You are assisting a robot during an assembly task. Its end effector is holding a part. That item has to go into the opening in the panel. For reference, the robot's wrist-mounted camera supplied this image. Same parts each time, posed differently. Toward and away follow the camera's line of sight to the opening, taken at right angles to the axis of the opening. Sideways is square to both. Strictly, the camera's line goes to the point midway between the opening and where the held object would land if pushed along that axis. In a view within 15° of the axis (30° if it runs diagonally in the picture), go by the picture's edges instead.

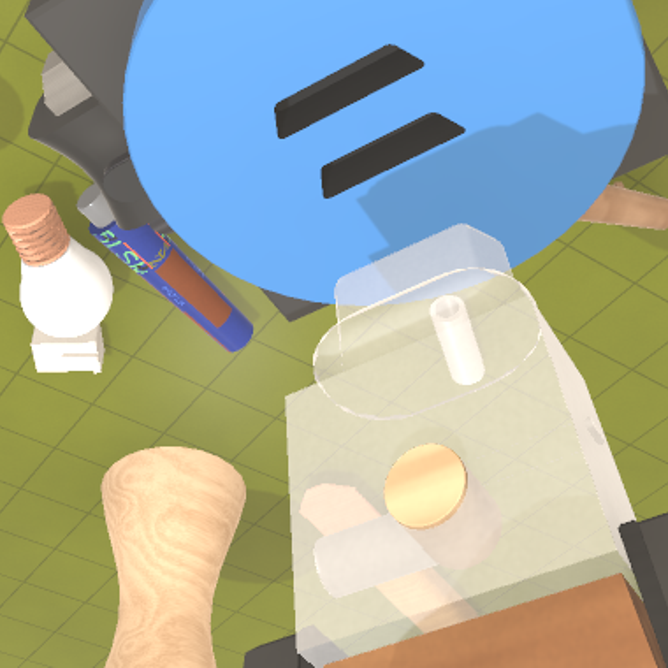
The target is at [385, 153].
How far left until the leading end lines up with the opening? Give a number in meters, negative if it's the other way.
0.0001

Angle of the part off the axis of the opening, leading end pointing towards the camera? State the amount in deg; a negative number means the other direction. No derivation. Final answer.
0

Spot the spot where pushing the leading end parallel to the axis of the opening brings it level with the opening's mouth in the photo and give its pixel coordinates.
[385, 154]

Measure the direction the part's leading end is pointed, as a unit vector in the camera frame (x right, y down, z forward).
[0.00, -0.58, 0.82]

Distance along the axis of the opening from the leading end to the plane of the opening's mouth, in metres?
0.0260 m

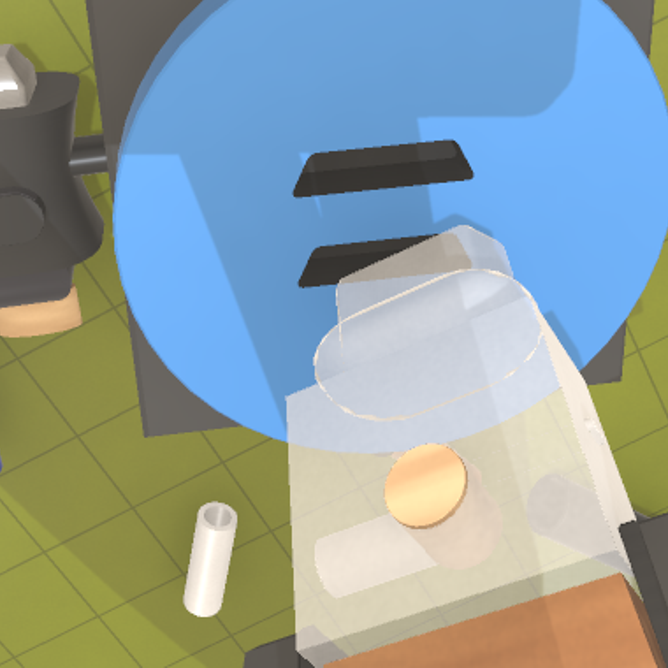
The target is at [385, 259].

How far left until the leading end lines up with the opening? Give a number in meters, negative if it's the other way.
0.0026

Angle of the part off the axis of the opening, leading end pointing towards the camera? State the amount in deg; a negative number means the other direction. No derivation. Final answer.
10

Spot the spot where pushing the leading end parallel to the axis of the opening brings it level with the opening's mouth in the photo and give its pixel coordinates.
[400, 248]

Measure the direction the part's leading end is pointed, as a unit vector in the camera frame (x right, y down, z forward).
[0.00, -0.57, 0.82]

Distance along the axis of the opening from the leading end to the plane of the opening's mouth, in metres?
0.0053 m

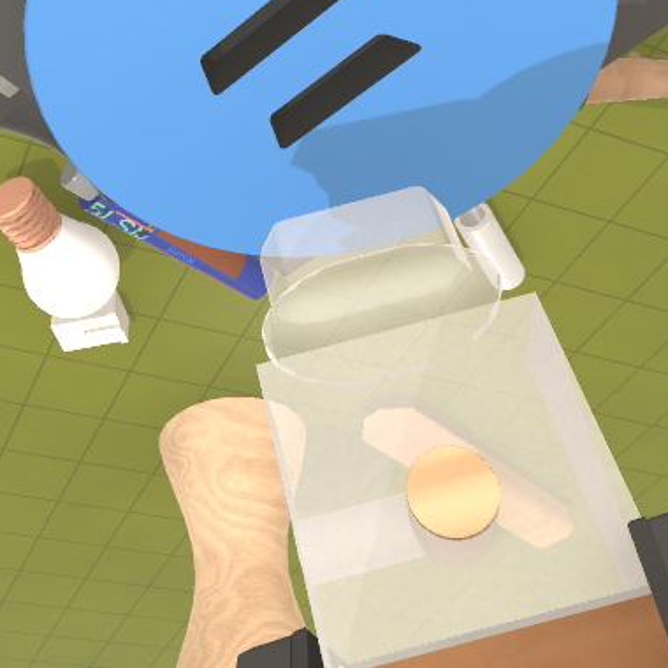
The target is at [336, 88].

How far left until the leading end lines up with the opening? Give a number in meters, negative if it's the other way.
-0.0022

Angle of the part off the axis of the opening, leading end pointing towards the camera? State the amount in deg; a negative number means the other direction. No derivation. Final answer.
10

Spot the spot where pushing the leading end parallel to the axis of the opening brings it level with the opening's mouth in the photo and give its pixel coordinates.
[329, 124]

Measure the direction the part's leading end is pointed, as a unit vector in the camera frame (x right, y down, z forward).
[-0.19, -0.73, 0.66]

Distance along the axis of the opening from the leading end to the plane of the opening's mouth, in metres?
0.0193 m
